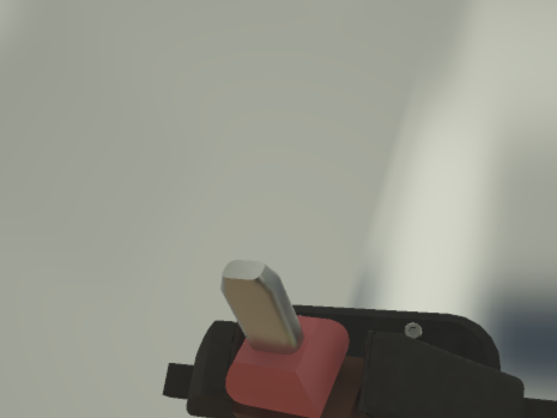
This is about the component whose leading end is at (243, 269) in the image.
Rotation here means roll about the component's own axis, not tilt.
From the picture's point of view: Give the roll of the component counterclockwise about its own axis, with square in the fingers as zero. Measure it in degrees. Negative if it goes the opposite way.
-7

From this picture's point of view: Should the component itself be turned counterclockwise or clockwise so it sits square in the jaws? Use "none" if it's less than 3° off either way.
counterclockwise

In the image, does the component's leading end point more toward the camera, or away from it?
toward

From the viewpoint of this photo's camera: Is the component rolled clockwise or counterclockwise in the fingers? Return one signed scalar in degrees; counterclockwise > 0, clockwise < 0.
-7

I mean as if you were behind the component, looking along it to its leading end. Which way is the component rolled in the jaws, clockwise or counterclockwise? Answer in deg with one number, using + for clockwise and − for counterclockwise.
-7
